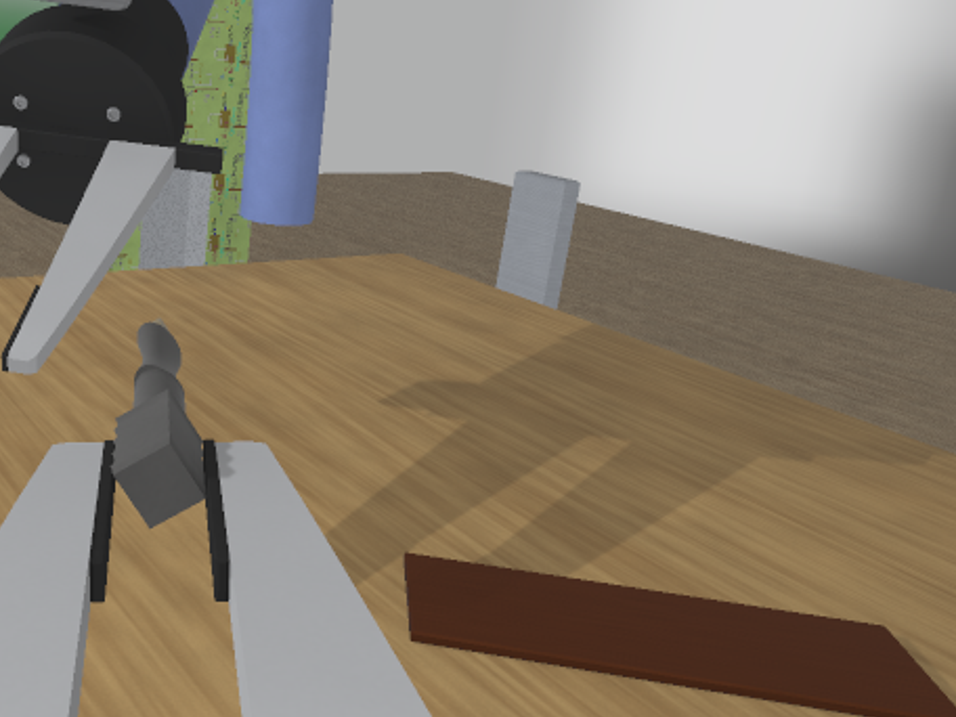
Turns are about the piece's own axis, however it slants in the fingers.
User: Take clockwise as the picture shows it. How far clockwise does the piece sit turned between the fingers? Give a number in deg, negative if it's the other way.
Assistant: -31.0
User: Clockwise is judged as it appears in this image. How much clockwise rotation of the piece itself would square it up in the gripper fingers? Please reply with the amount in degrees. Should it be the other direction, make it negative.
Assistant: 31.0
